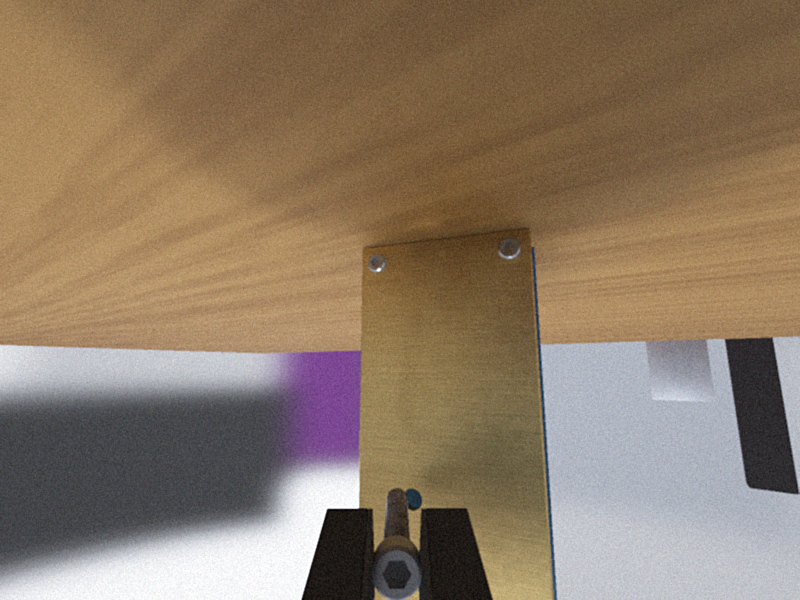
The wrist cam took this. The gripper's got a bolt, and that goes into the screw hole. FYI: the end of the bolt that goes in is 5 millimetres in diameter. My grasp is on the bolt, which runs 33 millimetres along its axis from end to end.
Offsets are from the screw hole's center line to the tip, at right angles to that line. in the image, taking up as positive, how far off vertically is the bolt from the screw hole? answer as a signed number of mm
+3.3 mm

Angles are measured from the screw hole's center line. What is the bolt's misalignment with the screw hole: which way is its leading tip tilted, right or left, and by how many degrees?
Left, 21 degrees

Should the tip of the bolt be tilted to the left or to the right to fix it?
The tip should be tilted to the right.

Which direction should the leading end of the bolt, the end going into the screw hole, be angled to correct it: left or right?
right
